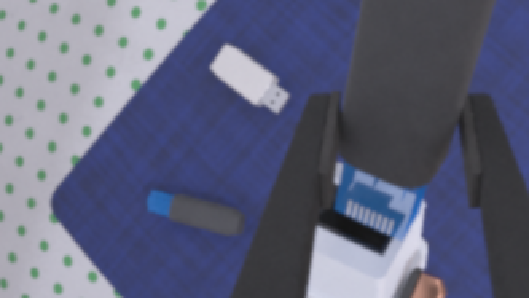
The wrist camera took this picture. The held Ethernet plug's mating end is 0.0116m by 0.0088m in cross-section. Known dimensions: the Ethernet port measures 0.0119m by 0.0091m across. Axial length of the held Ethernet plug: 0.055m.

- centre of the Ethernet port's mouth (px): [356, 218]
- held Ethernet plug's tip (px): [376, 211]
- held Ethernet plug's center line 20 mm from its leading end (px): [398, 124]
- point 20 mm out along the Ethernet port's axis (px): [355, 149]
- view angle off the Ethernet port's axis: 29°
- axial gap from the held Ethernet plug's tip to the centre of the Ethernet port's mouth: 3.4 mm
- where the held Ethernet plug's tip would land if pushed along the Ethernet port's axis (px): [376, 222]
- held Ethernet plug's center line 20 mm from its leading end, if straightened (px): [378, 139]
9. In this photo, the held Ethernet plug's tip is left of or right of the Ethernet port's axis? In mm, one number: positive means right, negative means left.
3.1
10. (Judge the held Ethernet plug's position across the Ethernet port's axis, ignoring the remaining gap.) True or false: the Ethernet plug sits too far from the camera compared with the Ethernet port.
False
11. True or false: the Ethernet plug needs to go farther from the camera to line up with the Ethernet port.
True
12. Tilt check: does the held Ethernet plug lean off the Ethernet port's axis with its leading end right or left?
left
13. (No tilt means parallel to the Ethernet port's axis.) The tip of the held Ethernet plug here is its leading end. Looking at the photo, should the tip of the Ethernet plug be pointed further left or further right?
It should be pointed further right.
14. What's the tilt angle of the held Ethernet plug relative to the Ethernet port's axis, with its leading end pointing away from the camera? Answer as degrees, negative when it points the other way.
-8
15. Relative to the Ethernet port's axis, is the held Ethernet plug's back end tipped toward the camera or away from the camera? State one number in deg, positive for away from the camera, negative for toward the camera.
8
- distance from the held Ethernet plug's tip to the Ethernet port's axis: 3.2 mm
